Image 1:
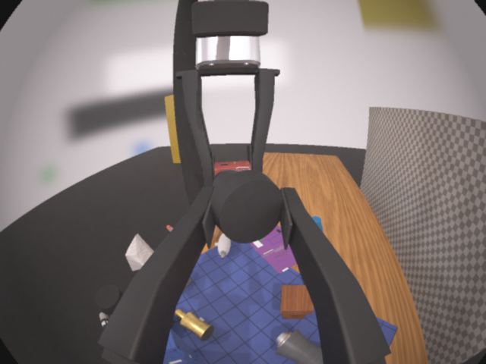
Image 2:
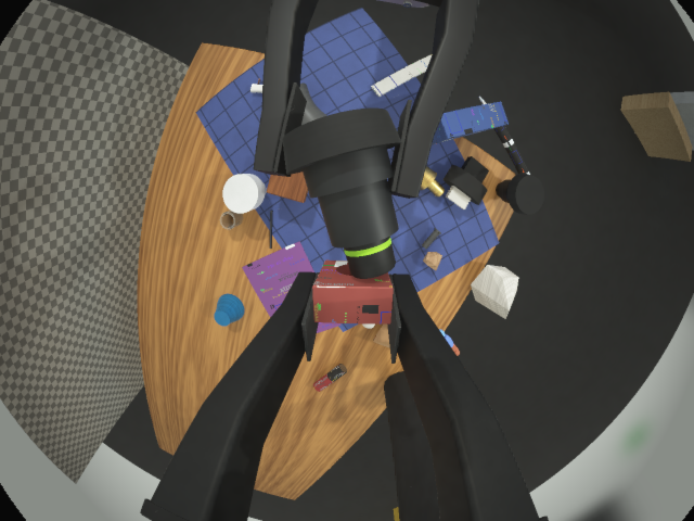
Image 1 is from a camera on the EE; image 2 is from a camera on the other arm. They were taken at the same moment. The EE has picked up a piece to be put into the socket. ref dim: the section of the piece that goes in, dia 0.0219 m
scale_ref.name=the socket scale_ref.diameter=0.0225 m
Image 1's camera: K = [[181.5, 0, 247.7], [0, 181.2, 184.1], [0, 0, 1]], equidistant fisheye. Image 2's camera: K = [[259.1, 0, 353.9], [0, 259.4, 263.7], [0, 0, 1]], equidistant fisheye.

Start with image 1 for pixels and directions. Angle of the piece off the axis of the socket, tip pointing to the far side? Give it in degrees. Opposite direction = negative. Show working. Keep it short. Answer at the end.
Tip at (223, 180)
50 mm back along its center line: (244, 203)
If it were straight, that would be at (226, 210)
The difference has a component of 3.6 px to the near side
At about 1.16 px/mm, that's 3.6 / 1.16 = 3.1 mm
Its rear end leans asin(3.1 / 50) = 4° that way, so its tip points to the far side
So: 4
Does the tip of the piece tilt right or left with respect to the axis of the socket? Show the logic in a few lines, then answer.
Tip at (223, 180)
50 mm back along its center line: (244, 203)
If it were straight, that would be at (226, 210)
The difference has a component of 18.8 px right
At about 1.39 px/mm, that's 18.8 / 1.39 = 13.5 mm
Its rear end leans asin(13.5 / 50) = 16° that way, so its tip points left
So: left
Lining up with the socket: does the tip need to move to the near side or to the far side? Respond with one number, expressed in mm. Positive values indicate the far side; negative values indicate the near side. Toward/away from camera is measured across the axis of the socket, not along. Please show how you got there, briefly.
Image 1: tip at (223, 180), socket at (232, 191)
Image 2: tip at (373, 268), socket at (357, 269)
Let g be the gap along the axis, d the offset away from image 1's camera, and s the offset to the right in image 1
s ≈ -7.2 mm
In image 1 it looks -11.5 mm out along the axis: 0.48 g + 0.88 d + 0.04 s = -11.5
In image 2 it looks 0.4 mm out along the axis: 0.95 g + 0.3 d - 0.01 s = 0.4
Solving: g = 5.3 mm, d = -15.6 mm
So: 15.6
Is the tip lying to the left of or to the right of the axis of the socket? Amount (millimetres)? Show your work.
Tip at (223, 180), socket at (232, 191)
Gap along the axis ≈ 5.2 mm
Pushed straight in, it lands at (223, 178)
Its miss has a component of 7.1 px left
Scale that way ≈ 1.0 px/mm
Offset = 7.1 / 1.0 = 7.1 mm
So: left, 7.1 mm
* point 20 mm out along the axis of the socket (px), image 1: (233, 202)
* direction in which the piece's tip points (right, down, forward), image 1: [-0.41, -0.34, 0.85]
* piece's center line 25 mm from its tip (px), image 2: (360, 217)
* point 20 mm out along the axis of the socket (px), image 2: (357, 232)
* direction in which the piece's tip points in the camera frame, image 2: [0.26, 0.91, 0.33]
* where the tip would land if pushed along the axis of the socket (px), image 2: (373, 279)
